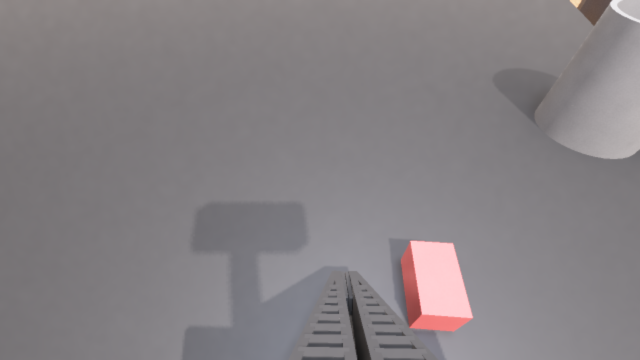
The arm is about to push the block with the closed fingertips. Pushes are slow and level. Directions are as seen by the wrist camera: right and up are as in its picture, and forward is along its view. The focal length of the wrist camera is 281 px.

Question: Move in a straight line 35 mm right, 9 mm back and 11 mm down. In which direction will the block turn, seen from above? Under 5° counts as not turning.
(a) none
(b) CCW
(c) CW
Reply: b

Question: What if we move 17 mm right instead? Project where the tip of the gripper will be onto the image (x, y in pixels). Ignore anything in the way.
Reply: [380, 279]

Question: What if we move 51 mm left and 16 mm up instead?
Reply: [239, 245]

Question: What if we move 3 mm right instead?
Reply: [350, 279]
